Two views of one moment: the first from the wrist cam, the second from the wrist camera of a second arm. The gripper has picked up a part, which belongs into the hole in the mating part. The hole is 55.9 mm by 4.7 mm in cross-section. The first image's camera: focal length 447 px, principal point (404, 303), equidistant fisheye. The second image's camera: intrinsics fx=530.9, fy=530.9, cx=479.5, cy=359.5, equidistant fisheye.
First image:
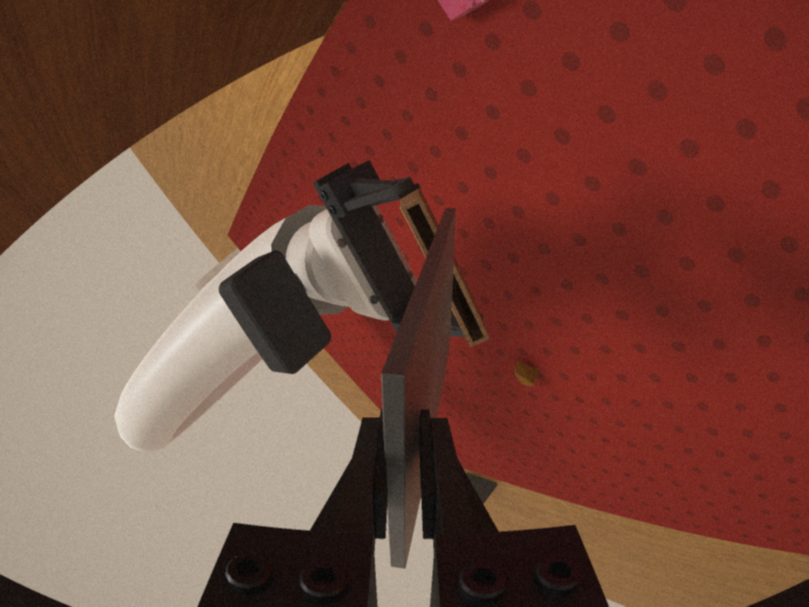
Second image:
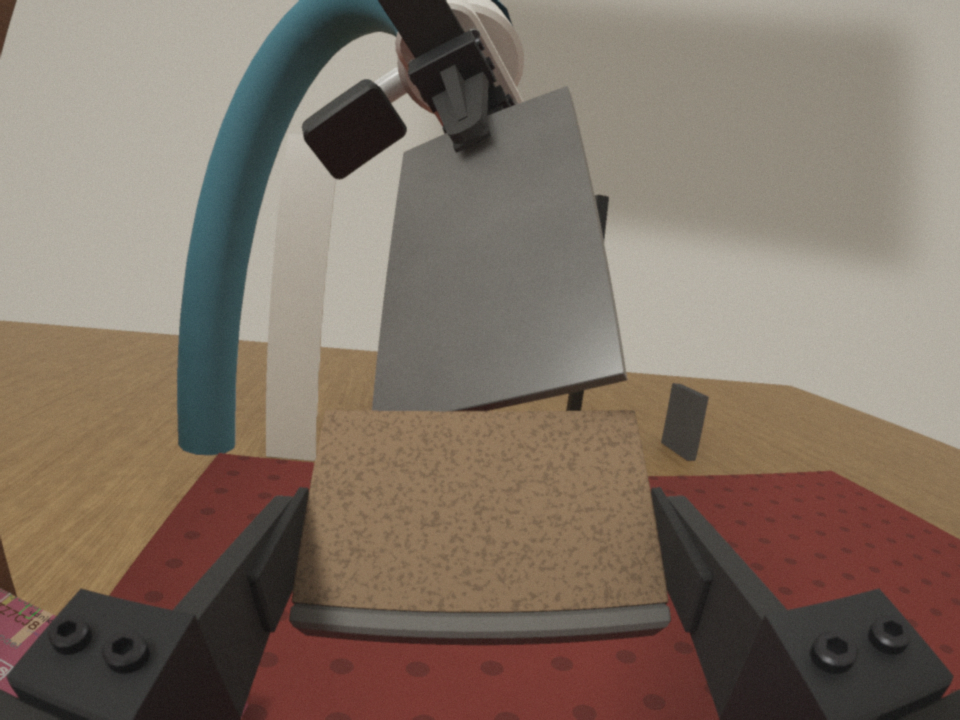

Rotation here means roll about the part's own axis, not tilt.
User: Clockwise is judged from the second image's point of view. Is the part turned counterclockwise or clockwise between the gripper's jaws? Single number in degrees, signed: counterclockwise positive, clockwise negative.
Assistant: 0
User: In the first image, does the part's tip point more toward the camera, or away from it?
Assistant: Away
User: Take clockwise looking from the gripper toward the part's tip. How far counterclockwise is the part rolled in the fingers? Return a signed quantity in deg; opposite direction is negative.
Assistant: 0
